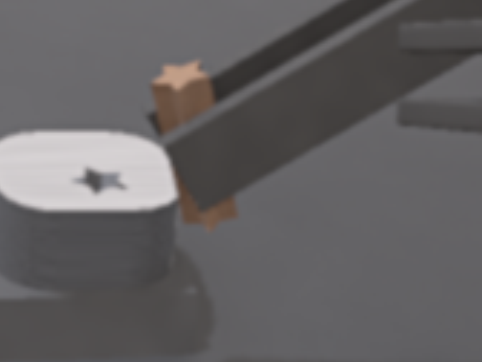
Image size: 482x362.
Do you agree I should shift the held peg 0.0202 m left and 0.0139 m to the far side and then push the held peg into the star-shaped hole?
Not yet. Tilt the held peg's rear end 17 degrees right and 6 degrees to the far side, pivoting on its tip. Then make that move, and push it straight in.
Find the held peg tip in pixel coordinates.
[211, 215]
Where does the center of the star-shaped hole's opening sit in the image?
[100, 180]
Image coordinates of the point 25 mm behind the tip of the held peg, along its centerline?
[182, 87]
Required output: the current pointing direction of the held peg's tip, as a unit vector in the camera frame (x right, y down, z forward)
[0.23, 0.86, 0.45]
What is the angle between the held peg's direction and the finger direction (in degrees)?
74 degrees
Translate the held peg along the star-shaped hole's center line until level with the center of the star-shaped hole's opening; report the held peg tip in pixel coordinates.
[209, 230]
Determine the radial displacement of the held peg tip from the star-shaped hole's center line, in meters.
0.0245 m
